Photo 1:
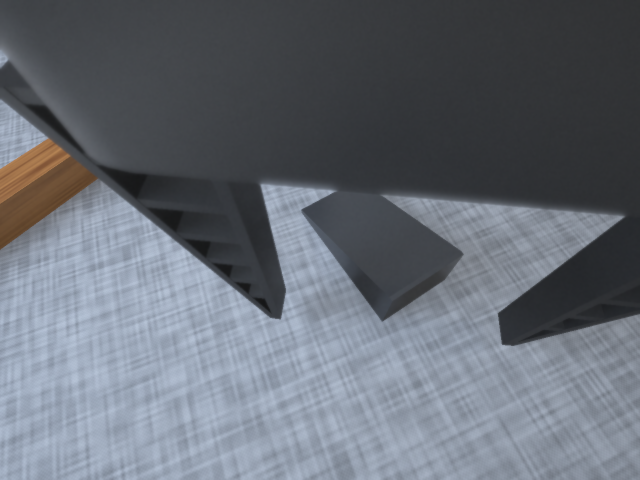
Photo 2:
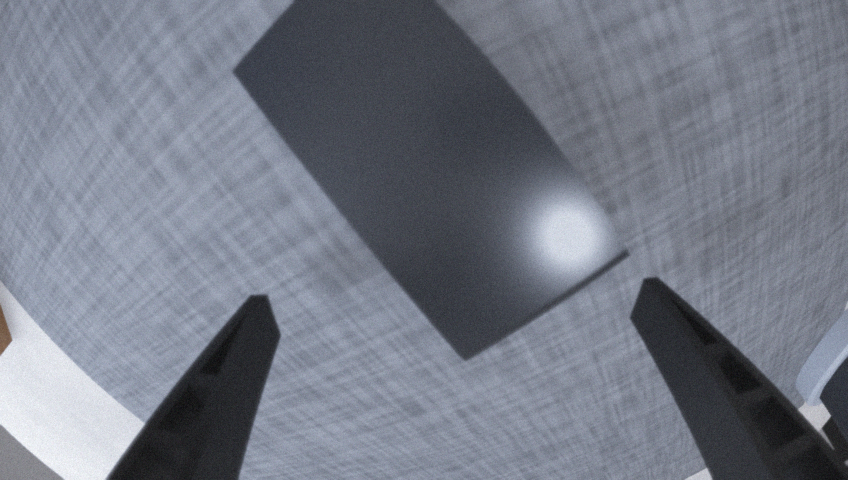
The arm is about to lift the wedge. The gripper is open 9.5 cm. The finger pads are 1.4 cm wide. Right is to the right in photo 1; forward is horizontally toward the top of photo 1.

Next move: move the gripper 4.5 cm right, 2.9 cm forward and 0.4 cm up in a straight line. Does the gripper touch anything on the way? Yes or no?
Yes
